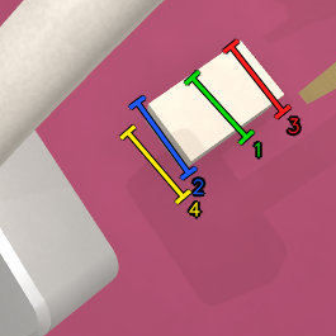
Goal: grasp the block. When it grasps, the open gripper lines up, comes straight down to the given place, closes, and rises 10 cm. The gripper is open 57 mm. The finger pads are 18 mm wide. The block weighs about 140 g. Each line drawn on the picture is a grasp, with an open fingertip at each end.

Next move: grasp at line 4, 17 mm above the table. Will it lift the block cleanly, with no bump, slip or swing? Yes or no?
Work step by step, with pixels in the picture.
Open fingertips: (127, 132) and (183, 196)
Way in: clear.
Between the pads: nothing. They close 5 mm to the side of it.
Answer: No
